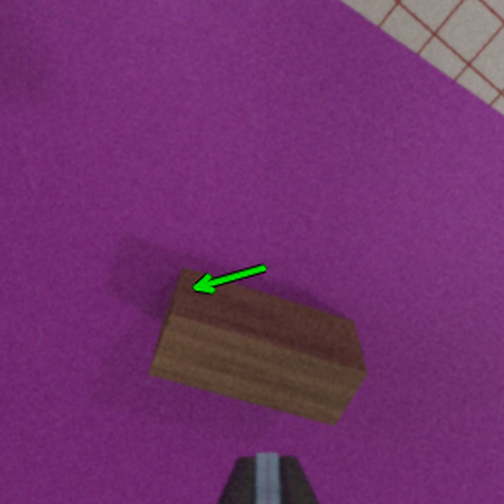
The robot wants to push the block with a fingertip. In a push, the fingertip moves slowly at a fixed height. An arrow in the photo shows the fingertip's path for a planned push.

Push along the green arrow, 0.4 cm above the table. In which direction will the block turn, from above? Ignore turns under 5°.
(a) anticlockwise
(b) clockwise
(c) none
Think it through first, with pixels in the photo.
The push goes from [263, 268] to [196, 287].
In the photo, it goes mostly left.
The center of mass is at [258, 346]. Projected to the push's height, it's at [258, 327].
The push's line passes above the center of mass.
Pushing left, above the center of mass, turns it counterclockwise.
Answer: a
